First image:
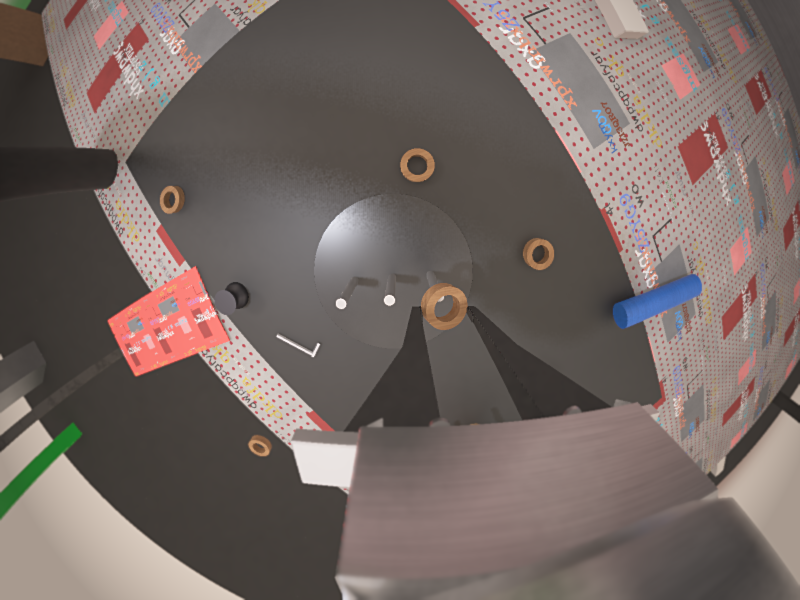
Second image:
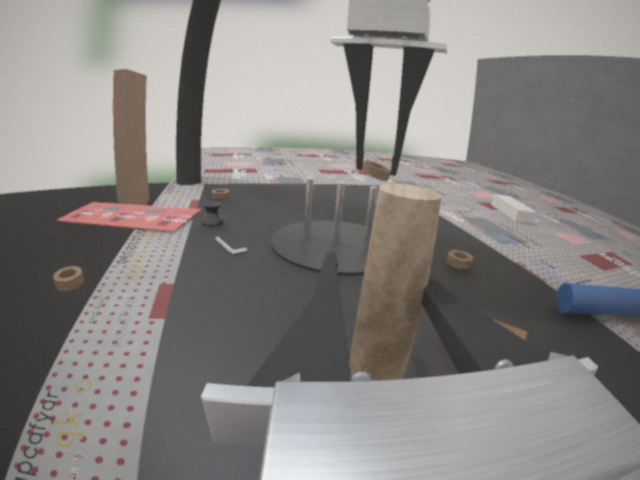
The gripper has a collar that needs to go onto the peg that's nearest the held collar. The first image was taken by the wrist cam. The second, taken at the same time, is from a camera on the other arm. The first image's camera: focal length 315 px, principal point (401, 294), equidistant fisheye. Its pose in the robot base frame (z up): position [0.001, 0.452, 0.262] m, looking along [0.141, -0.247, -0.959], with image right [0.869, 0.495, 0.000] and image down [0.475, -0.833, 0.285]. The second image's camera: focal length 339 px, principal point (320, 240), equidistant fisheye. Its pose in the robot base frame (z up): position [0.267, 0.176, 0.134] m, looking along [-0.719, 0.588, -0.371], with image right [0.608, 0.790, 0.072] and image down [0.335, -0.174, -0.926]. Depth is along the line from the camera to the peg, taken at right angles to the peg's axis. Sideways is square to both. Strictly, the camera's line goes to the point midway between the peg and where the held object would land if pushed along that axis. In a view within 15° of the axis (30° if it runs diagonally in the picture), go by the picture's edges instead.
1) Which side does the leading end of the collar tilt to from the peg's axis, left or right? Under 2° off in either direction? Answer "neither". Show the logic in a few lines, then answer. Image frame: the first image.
Leading end at (441, 304)
10 mm back along its center line: (447, 309)
If it were straight, that would be at (443, 309)
The difference has a component of 4.5 px right
At about 1.7 px/mm, that's 4.5 / 1.7 = 2.6 mm
Its rear end leans asin(2.6 / 10) = 15° that way, so its leading end points left
Answer: Left

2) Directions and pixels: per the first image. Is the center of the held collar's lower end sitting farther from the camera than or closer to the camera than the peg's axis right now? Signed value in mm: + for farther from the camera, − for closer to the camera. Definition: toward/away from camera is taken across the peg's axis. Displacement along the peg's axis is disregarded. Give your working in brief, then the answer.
The first image: leading end at (441, 304), peg at (438, 296)
The second image: leading end at (374, 174), peg at (373, 187)
Let g be the gap along the axis, d the offset away from the first image's camera, and s the offset to the right in the first image
s ≈ -0.4 mm
In the first image it looks 4.7 mm out along the axis: 0.31 g + 0.95 d = 4.7
In the second image it looks 11.9 mm out along the axis: 0.98 g - 0.2 d + 0.03 s = 11.9
Solving: g = 12.3 mm, d = 0.9 mm
Answer: 0.9
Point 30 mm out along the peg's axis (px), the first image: (444, 312)
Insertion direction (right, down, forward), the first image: [0.00, -0.28, 0.96]
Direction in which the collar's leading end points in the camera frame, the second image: [-0.33, 0.83, 0.45]
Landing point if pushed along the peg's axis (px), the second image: (373, 187)
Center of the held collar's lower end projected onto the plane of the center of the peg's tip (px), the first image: (438, 298)

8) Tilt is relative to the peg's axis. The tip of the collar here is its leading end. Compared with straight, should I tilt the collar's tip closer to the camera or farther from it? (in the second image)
Closer to the camera.

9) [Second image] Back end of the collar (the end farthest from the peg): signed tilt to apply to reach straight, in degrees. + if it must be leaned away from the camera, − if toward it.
4°
